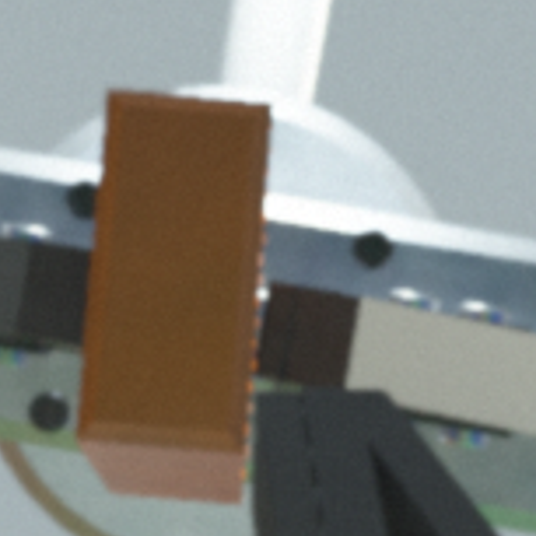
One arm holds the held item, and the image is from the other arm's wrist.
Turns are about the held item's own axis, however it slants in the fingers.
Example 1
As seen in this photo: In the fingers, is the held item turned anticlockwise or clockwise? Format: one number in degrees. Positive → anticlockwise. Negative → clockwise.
5
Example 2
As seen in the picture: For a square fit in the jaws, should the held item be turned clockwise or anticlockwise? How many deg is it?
Clockwise, 5°
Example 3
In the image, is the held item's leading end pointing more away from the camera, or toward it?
Toward
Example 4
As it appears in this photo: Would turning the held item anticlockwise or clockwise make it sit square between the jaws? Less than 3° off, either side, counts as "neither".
Clockwise
